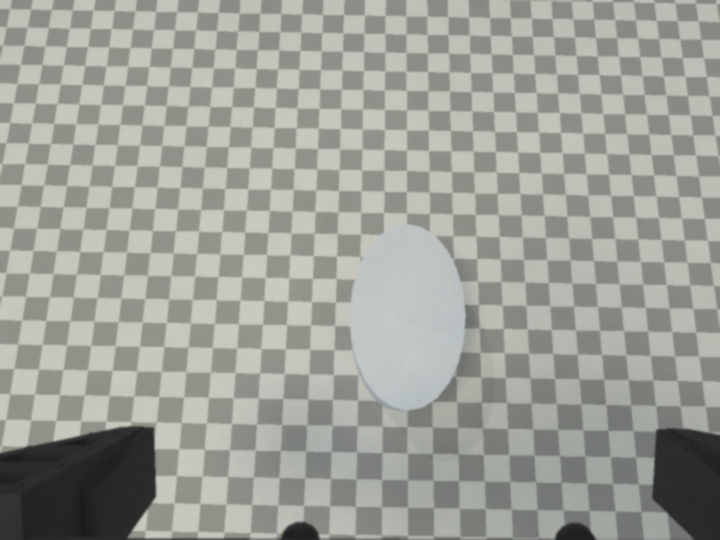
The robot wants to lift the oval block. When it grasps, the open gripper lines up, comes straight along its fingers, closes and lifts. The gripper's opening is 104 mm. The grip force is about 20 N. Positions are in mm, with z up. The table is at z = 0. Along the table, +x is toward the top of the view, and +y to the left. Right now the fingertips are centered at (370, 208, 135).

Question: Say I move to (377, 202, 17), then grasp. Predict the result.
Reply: A finger catches its edge, and pushes it aside.
